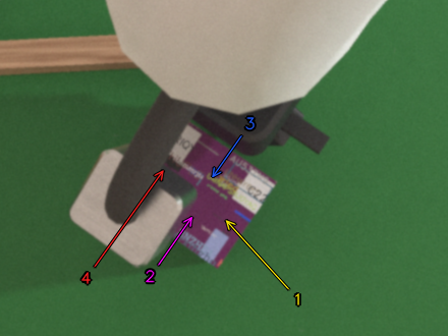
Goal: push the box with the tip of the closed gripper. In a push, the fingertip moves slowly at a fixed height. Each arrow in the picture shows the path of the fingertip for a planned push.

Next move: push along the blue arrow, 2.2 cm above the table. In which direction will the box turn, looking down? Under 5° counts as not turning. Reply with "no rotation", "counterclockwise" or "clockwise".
no rotation
